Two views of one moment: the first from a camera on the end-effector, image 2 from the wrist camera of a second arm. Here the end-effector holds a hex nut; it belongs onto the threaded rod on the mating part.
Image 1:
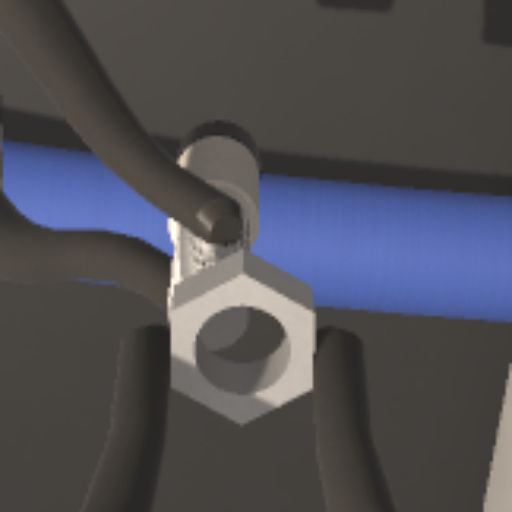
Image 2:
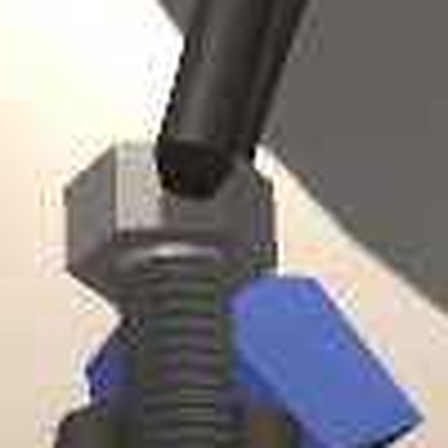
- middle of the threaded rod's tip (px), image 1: (207, 315)
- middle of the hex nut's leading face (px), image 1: (242, 321)
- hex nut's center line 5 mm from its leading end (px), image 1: (242, 338)
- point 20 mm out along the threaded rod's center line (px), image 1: (202, 388)
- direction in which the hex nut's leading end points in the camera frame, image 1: [0.01, -0.30, 0.95]
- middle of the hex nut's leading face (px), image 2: (171, 271)
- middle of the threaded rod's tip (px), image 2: (175, 273)
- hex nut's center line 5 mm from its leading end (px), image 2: (169, 220)
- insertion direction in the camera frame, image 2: [0.02, 0.89, -0.46]
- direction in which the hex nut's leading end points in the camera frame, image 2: [0.03, 0.89, -0.46]
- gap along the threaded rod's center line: 2.2 mm
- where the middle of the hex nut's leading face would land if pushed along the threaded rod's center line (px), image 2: (171, 294)
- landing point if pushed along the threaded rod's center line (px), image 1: (242, 313)

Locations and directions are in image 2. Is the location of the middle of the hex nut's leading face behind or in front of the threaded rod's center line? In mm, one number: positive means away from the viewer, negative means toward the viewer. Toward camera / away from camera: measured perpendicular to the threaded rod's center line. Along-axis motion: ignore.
4.2

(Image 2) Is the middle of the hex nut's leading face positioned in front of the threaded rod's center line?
no

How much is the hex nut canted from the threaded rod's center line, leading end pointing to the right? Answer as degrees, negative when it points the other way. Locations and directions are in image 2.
0
